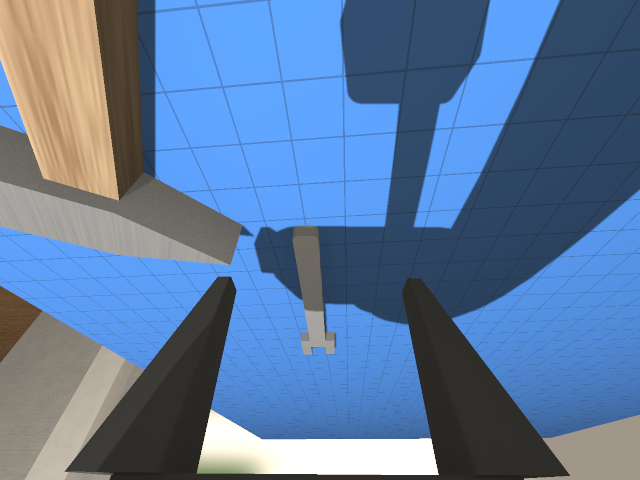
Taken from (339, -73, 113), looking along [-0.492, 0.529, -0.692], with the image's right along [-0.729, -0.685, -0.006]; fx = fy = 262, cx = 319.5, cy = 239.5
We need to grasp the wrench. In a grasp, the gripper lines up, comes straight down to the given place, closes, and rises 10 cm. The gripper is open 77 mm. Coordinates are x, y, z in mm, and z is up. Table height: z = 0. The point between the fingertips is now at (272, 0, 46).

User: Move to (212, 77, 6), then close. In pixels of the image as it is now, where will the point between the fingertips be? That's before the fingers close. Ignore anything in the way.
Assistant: (309, 310)

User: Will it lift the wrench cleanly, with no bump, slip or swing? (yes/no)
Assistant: yes
